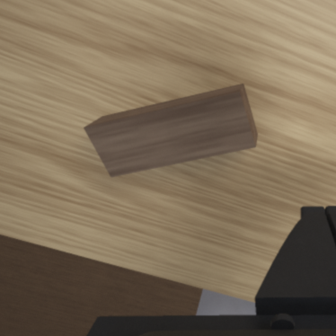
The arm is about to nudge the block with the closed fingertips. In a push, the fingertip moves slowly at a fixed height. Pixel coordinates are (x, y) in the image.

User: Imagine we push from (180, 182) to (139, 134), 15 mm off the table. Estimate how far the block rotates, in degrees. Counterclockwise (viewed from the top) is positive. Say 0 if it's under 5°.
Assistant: -30
